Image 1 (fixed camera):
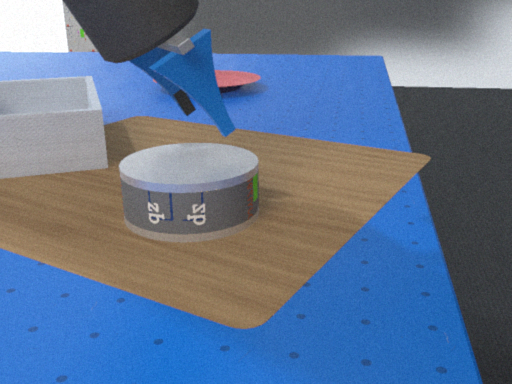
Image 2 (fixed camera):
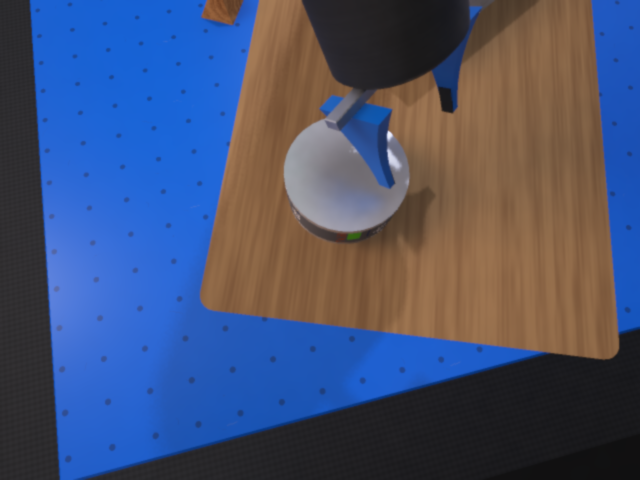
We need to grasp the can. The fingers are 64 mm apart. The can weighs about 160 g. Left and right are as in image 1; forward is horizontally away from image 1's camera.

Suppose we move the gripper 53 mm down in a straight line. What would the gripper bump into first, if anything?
The can
